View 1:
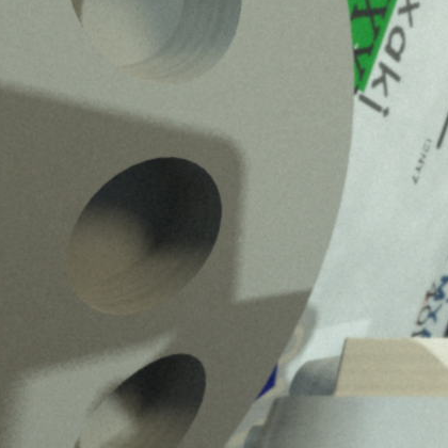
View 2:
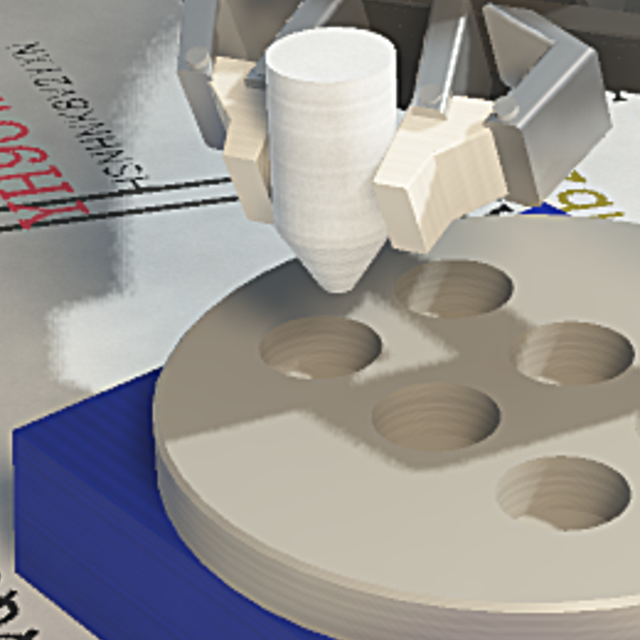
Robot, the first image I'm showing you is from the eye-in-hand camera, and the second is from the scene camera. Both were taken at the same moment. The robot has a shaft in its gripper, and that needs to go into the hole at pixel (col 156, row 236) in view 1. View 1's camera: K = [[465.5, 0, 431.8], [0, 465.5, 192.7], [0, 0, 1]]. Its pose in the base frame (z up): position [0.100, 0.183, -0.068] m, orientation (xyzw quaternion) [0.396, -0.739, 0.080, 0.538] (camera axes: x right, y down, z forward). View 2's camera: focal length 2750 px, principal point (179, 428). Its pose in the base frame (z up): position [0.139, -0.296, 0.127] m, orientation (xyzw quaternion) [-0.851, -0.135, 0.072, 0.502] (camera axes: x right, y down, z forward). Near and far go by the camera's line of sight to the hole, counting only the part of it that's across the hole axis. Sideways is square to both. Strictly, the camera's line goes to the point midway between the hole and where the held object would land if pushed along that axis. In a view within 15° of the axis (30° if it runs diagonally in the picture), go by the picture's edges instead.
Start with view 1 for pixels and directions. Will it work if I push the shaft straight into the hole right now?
Not yet. Move the shaft 9.4 mm up in the image and 18.6 mm closer to the camera. Then slide it straight in.
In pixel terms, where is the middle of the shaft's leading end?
(301, 379)
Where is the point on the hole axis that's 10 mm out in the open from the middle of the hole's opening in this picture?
(204, 258)
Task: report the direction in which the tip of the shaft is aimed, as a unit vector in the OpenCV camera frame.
[-0.90, -0.29, 0.33]
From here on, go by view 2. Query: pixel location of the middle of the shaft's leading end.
(338, 284)
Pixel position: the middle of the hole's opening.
(436, 416)
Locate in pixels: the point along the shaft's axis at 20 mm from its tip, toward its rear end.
(334, 193)
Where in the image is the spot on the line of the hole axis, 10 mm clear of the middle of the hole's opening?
(435, 372)
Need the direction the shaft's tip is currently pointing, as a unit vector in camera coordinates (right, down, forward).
[0.06, 0.84, 0.53]
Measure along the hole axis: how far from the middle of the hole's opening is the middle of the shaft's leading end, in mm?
24.6 mm
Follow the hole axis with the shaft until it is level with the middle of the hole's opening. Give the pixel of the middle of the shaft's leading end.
(341, 392)
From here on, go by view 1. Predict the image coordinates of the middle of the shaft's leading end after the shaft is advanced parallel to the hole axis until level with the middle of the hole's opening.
(192, 321)
